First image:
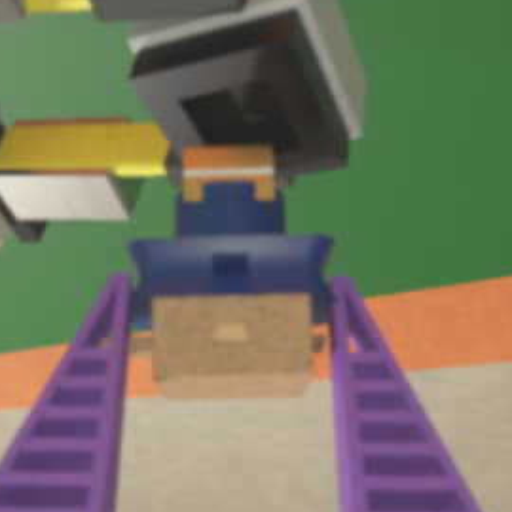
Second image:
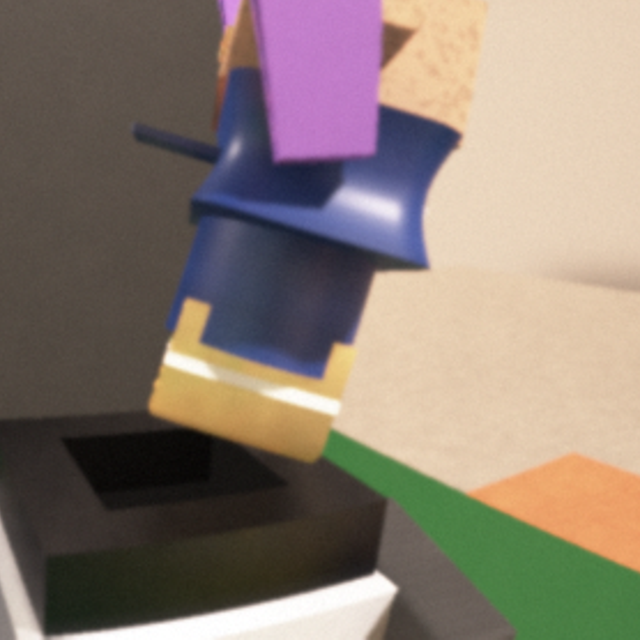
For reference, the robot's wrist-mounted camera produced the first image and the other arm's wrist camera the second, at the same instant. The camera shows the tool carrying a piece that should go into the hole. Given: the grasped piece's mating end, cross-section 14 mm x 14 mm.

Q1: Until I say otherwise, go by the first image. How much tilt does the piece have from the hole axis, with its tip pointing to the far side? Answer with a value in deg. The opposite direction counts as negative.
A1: -15
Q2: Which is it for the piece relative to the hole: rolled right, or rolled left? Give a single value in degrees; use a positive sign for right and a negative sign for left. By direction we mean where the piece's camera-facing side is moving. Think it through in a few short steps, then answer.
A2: Across its tip, its midline runs from (188, 166) to (268, 163)
Matched to the hole, that would run from (193, 173) to (265, 156)
So it's rolled about 24° right
=> 24
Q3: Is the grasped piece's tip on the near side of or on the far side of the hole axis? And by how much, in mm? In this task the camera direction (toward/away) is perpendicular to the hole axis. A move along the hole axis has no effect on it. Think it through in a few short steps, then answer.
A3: The first image: tip at (228, 164), hole at (241, 125)
The second image: tip at (227, 423), hole at (168, 462)
Let g be the gap along the axis, d the offset away from the first image's camera, and s the offset to the right in the first image
s ≈ -0.7 mm
In the first image it looks 6.8 mm out along the axis: 0.71 g + 0.7 d = 6.8
In the second image it looks 4.9 mm across the axis (right is positive): 0.99 d + 0.17 s = 4.9
Solving: g = 4.6 mm, d = 5.1 mm
=> far side, 5.1 mm
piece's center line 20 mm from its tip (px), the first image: (231, 278)
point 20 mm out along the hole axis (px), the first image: (221, 219)
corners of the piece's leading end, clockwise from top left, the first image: (186, 147), (269, 145), (267, 181), (191, 183)
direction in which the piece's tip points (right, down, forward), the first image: [-0.02, -0.95, 0.31]
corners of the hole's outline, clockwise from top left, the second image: (59, 438), (214, 423), (290, 484), (106, 511)
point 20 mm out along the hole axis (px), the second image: (179, 243)
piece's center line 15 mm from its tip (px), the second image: (284, 258)
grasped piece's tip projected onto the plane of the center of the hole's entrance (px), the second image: (223, 470)
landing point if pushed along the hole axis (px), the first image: (232, 145)
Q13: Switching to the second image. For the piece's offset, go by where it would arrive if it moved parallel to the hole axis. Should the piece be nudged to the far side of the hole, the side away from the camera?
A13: Yes
